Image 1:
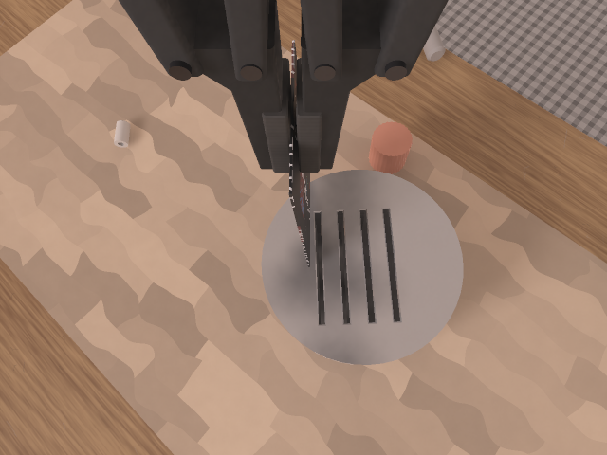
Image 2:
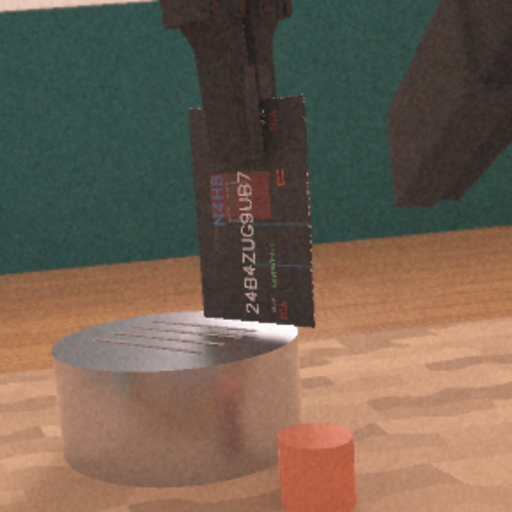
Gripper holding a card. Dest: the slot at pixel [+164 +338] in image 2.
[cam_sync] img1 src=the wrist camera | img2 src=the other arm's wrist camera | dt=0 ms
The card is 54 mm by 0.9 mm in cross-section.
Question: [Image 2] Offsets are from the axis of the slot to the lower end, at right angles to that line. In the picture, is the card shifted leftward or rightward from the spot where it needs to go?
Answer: It's shifted rightward.
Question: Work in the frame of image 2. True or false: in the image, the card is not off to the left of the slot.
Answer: True
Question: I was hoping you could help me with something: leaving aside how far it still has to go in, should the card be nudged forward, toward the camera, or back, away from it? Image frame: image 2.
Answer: forward
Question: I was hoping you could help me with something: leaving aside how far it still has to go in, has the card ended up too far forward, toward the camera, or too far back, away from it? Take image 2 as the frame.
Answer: back
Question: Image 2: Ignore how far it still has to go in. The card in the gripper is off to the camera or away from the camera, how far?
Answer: Away from the camera, 5.7 mm.
